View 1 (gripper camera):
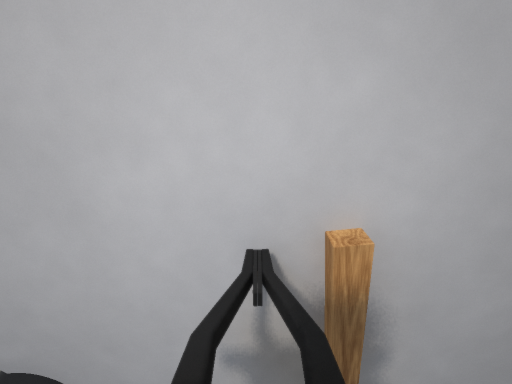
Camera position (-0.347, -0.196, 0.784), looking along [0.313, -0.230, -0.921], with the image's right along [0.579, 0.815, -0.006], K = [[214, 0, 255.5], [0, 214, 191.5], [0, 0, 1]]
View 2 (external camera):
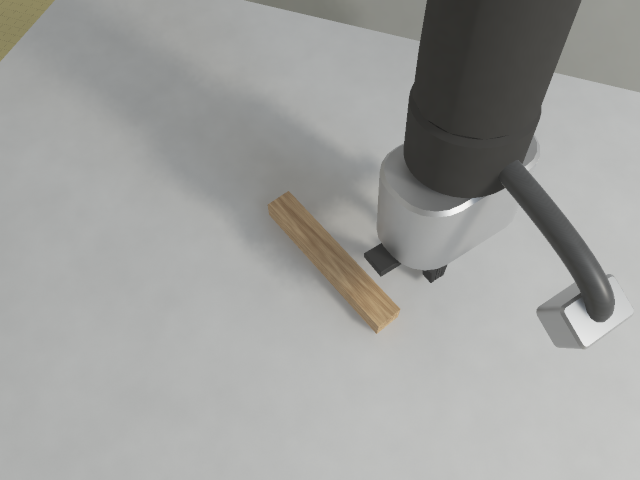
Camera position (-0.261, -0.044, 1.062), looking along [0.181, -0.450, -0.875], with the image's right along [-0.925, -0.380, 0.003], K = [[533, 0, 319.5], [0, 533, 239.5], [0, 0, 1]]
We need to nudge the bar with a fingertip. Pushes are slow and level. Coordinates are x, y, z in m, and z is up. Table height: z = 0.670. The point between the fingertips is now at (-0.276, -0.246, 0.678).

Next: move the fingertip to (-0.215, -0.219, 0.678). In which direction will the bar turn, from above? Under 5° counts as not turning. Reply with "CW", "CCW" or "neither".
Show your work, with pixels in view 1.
The push goes from (257, 255) to (343, 296).
In view 1, it goes mostly right.
The center of mass is at (343, 318).
The push's line passes above the center of mass.
Pushing right, above the center of mass, turns it clockwise.
Answer: CW
